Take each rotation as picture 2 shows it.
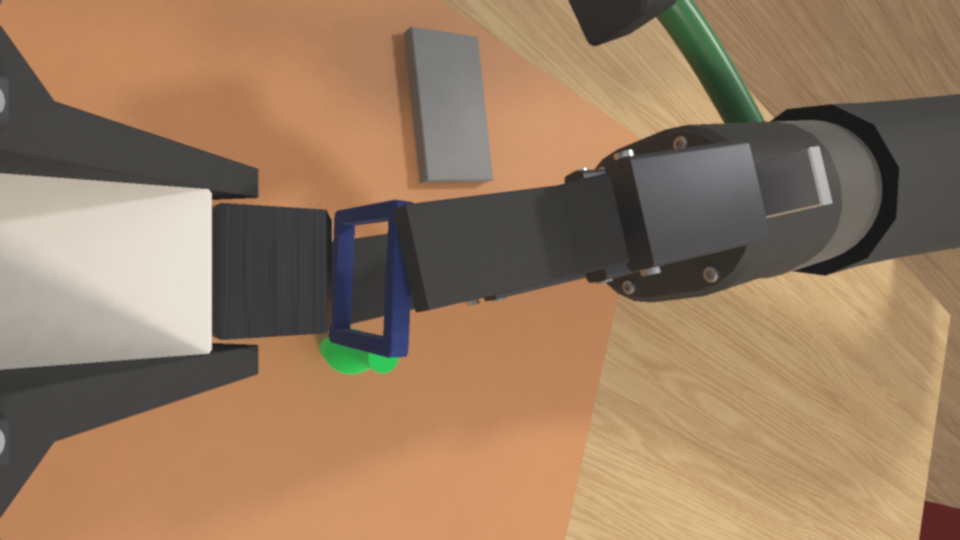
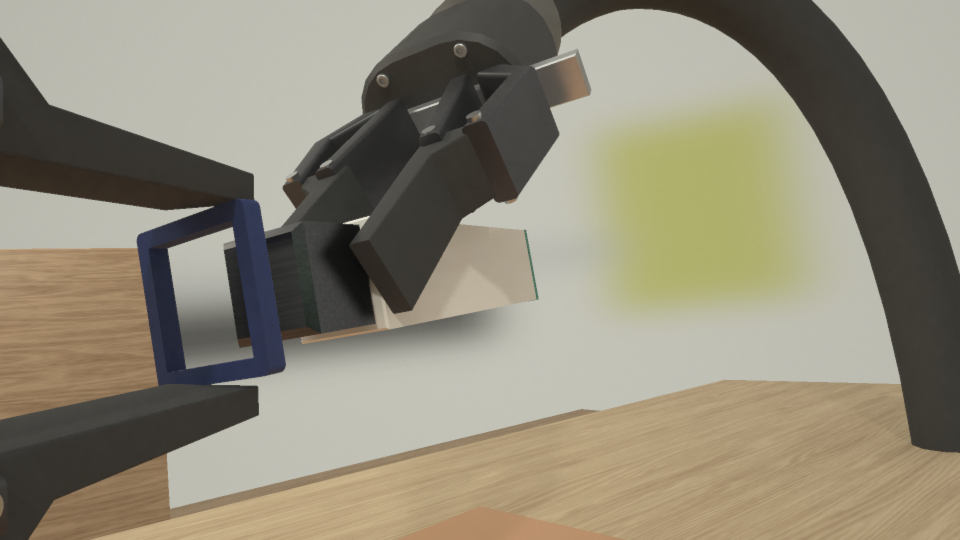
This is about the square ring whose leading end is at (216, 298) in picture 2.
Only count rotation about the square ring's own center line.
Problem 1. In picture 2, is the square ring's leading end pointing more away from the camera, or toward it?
away
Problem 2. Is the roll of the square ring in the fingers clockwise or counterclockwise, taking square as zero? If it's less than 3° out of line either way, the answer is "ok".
counterclockwise
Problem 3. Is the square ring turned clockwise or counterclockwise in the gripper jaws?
counterclockwise
